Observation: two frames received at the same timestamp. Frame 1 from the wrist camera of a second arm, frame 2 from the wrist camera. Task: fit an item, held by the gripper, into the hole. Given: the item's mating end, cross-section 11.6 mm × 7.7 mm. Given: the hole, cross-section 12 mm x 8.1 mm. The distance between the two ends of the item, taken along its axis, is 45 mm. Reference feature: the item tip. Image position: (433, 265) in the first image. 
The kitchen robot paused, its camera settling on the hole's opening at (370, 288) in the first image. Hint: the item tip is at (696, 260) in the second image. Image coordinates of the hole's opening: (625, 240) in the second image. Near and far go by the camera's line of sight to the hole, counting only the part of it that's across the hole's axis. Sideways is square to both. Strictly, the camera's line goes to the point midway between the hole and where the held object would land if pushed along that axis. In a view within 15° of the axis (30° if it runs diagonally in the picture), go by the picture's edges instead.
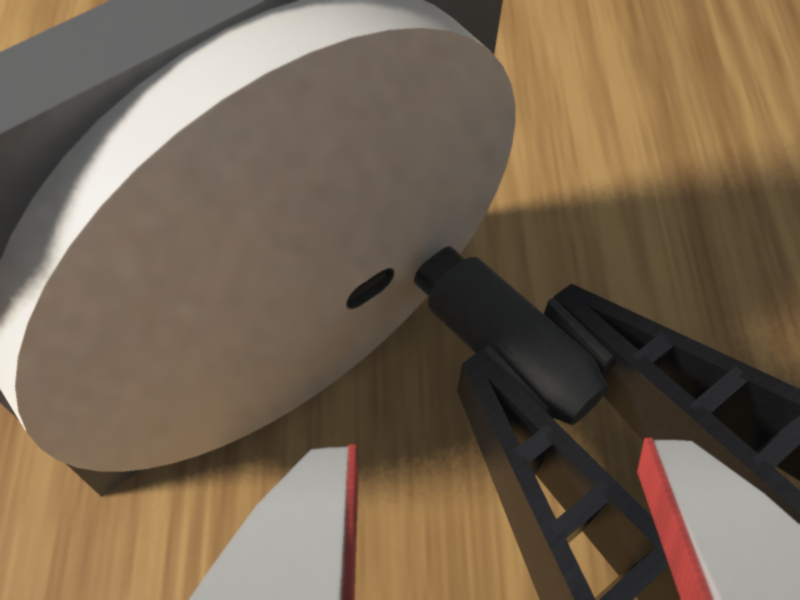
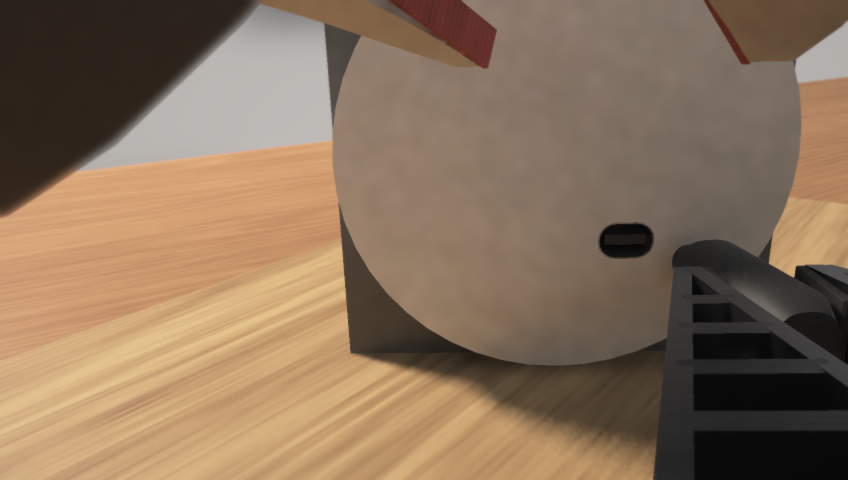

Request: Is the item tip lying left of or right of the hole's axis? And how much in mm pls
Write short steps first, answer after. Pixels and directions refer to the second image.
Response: Leading end at (696, 260), hole at (625, 240)
Gap along the axis ≈ 1.5 mm
Pushed straight in, it lands at (694, 257)
Its miss has a component of 70.6 px right
Scale that way ≈ 4.43 px/mm
Offset = 70.6 / 4.43 = 15.9 mm
So: Right, 15.9 mm

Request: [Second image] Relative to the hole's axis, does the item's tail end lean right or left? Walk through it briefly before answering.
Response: Leading end at (696, 260)
30 mm back along its center line: (762, 305)
If it were straight, that would be at (752, 315)
The difference has a component of 8.5 px right
At about 5.57 px/mm, that's 8.5 / 5.57 = 1.5 mm
Its tail end leans asin(1.5 / 30) = 3° that way, so its leading end points left
So: Right

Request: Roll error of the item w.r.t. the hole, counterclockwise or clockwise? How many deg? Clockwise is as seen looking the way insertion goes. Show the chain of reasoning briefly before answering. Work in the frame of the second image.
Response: Across its leading end, its midline runs from (695, 276) to (698, 243)
Matched to the hole, that would run from (695, 276) to (698, 243)
So it's rolled about 0°
So: 0°

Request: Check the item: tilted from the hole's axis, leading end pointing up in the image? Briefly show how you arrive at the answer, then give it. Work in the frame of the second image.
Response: Leading end at (696, 260)
30 mm back along its center line: (762, 305)
If it were straight, that would be at (752, 315)
The difference has a component of 9.9 px up in the image
At about 5.05 px/mm, that's 9.9 / 5.05 = 2.0 mm
Its tail end leans asin(2.0 / 30) = 4° that way, so its leading end points down in the image
So: No

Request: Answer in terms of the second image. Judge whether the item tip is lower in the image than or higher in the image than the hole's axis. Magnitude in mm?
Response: Lower, 3.9 mm

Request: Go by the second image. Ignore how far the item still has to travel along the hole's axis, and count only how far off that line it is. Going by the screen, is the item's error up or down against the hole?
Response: The error is down on the screen.
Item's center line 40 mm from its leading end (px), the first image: (571, 389)
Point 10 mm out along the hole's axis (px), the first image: (400, 322)
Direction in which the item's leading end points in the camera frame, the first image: [-0.66, -0.63, 0.41]
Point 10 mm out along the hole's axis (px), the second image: (637, 255)
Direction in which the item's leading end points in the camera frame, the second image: [0.00, -0.25, 0.97]
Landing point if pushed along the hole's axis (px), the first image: (428, 260)
